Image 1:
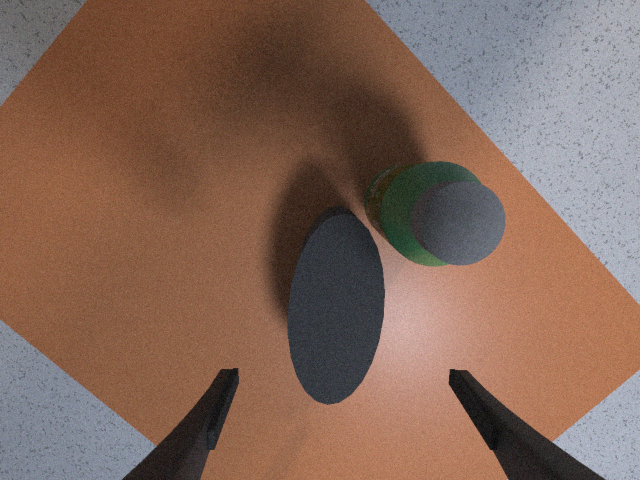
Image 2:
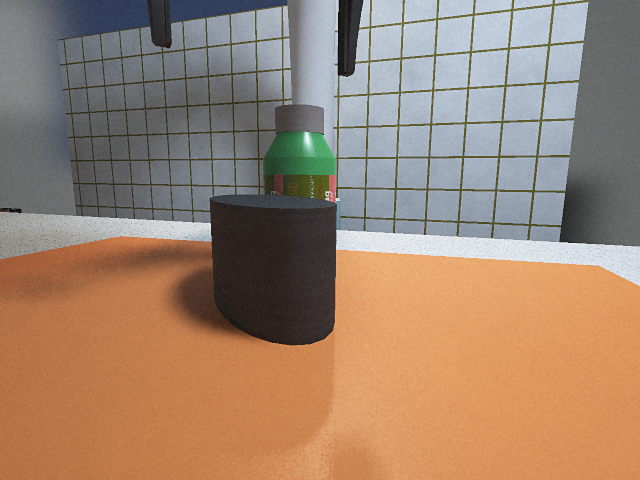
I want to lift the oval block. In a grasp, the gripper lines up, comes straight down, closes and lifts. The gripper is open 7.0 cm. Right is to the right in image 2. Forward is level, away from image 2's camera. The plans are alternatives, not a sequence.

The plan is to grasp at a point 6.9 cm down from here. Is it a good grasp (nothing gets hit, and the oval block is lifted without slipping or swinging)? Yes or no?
Yes

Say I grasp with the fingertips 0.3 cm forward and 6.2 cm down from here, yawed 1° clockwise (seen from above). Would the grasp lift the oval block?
Yes.

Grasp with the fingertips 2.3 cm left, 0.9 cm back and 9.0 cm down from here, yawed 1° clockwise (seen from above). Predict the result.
A finger hits the oval block on the way in.

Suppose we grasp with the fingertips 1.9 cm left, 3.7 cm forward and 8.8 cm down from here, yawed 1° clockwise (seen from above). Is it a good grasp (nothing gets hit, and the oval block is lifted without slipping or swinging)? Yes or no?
No

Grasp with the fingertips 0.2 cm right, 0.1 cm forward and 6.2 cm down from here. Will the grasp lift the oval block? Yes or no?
Yes

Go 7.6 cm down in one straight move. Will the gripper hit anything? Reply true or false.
false

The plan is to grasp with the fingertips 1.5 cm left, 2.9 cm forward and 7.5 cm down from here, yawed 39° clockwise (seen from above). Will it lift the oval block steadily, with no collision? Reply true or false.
false

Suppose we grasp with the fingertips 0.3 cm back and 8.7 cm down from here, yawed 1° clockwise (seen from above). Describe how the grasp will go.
It's held firmly, and lifts cleanly.

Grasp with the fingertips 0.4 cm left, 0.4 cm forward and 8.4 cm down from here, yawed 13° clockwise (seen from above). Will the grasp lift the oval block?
Yes
